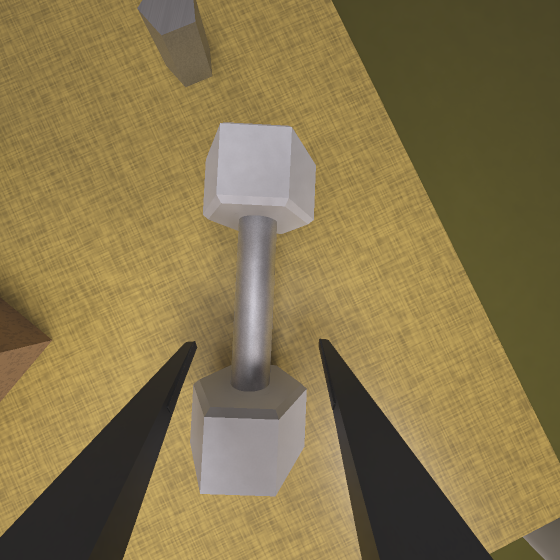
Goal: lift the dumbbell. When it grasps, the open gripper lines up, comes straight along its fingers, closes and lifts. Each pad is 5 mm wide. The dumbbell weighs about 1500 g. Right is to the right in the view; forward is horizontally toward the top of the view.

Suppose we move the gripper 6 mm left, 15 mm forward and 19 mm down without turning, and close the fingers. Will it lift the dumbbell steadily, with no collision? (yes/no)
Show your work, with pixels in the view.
Open fingertips: [198, 309] and [301, 307]
Their height above the table: 39 mm
Way in: clear.
The fingers overlap it by 5 mm from their tips.
They meet a corner or a slope.
That's too steep for friction to hold.
Answer: no

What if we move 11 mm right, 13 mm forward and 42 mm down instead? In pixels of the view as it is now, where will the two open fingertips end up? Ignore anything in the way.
[236, 307] and [322, 306]

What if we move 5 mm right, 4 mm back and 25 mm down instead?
[220, 339] and [318, 337]
